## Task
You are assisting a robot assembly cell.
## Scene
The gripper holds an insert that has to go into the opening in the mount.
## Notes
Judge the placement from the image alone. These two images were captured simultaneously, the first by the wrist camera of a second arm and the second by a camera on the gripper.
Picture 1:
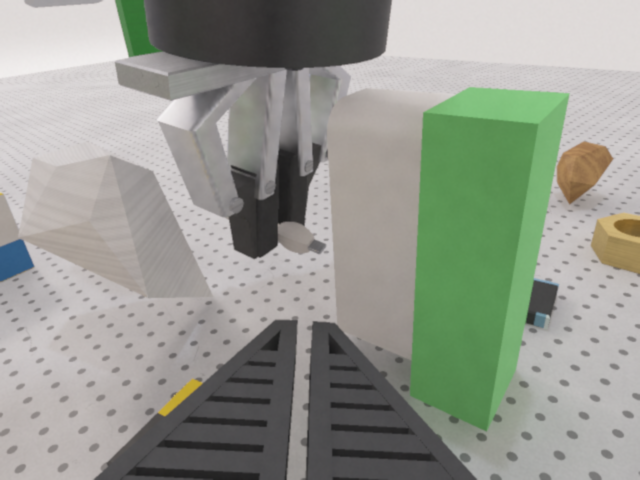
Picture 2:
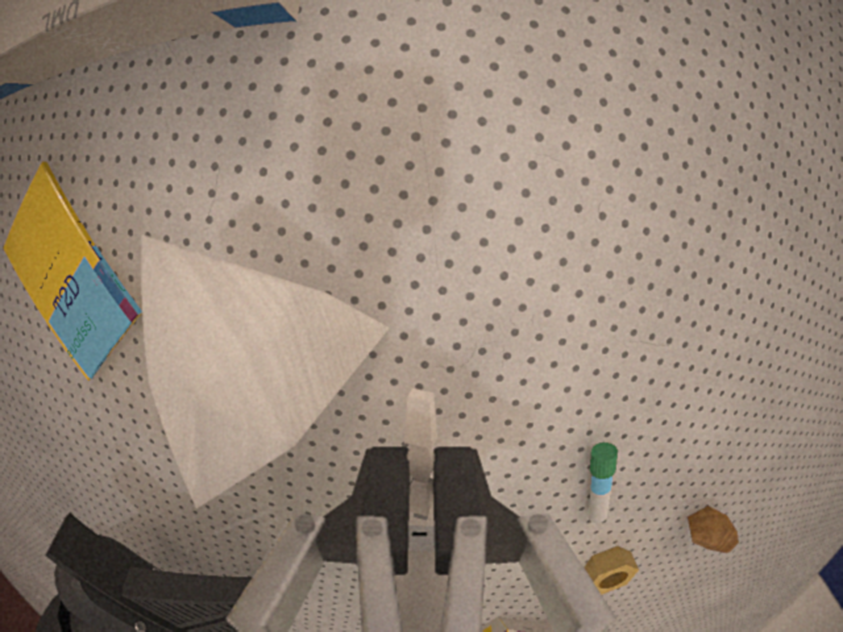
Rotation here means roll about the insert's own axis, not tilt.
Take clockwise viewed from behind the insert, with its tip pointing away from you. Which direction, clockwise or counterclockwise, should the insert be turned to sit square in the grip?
counterclockwise
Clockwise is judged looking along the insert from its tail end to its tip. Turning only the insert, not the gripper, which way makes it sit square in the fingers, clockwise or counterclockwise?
counterclockwise
